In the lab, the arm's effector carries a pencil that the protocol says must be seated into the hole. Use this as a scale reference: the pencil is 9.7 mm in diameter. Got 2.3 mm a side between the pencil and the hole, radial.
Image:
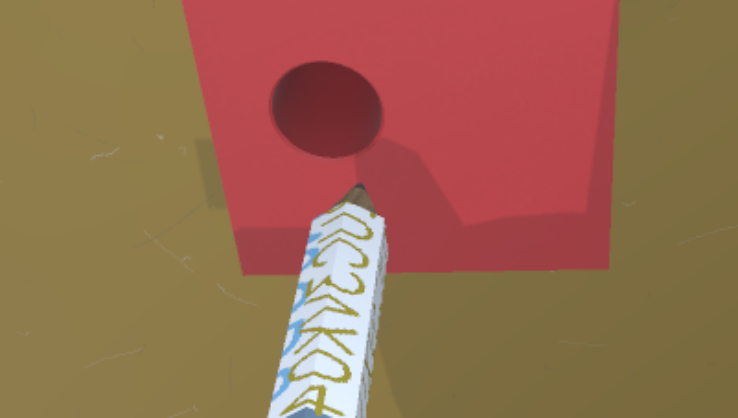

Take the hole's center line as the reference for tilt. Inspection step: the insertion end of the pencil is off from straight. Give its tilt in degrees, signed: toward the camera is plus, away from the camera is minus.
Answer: -6°
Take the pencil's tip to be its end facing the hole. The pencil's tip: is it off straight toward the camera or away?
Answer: Away, by 6°.
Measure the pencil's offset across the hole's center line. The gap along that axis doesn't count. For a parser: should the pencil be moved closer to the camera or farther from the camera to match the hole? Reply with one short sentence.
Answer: It should be moved closer to the camera.
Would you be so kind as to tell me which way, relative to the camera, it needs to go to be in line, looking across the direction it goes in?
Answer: Toward the camera
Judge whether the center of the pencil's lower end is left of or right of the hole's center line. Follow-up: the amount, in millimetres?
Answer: right, 5.6 mm
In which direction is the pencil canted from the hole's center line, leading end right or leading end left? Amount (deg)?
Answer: right, 1°
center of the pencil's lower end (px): [359, 186]
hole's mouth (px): [327, 113]
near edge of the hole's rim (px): [334, 64]
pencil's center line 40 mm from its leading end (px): [324, 380]
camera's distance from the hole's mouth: 17.5 cm
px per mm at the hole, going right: 7.8
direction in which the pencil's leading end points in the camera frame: [0.00, -0.65, 0.76]
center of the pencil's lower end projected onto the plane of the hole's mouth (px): [367, 129]
